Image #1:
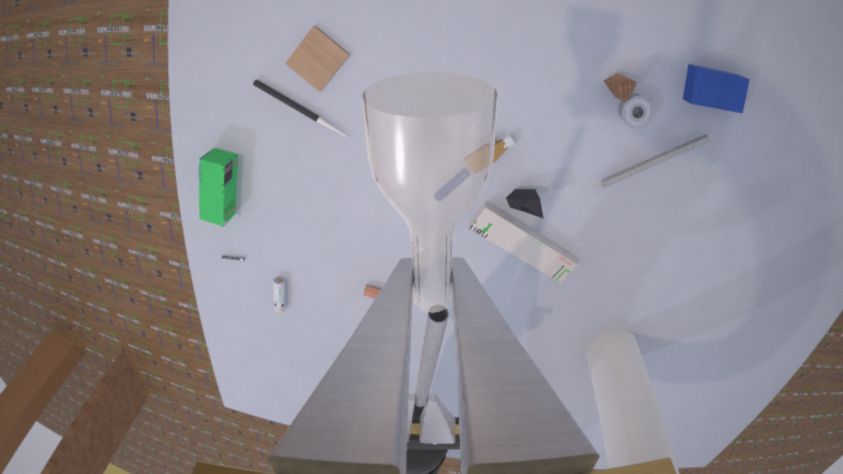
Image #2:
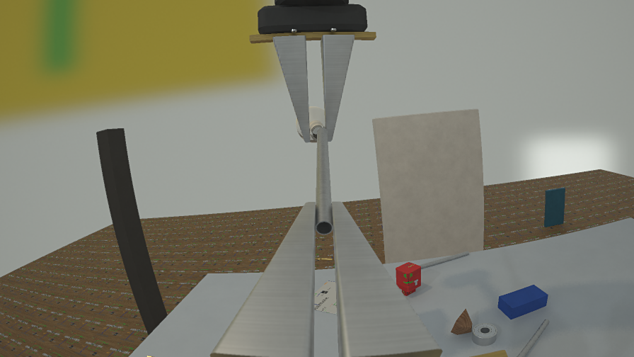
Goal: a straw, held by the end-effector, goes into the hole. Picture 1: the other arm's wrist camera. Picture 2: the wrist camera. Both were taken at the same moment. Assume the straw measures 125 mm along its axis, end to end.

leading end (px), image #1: (438, 313)
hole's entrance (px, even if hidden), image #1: (432, 298)
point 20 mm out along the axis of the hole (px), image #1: (432, 331)
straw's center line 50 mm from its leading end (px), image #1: (428, 359)
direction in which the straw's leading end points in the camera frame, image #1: [0.06, -0.62, -0.78]
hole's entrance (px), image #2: (318, 133)
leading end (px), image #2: (322, 132)
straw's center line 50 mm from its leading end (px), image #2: (322, 158)
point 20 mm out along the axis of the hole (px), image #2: (320, 136)
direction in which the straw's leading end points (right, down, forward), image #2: [0.01, -0.48, 0.88]
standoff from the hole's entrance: 0.68 cm
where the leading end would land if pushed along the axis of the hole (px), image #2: (321, 131)
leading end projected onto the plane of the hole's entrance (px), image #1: (438, 301)
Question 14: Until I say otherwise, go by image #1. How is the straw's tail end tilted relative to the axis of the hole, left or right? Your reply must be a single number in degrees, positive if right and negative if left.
-5
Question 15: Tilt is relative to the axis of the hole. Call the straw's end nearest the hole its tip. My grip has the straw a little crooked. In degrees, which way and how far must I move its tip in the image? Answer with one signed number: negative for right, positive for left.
5°
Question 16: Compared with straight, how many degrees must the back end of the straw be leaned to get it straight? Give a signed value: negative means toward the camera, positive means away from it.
-13°
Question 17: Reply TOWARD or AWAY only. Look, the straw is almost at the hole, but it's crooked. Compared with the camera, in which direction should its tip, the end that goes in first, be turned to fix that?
AWAY
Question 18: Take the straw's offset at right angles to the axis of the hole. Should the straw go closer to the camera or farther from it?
Farther
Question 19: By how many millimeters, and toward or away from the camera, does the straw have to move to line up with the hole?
1.6 mm away from the camera.
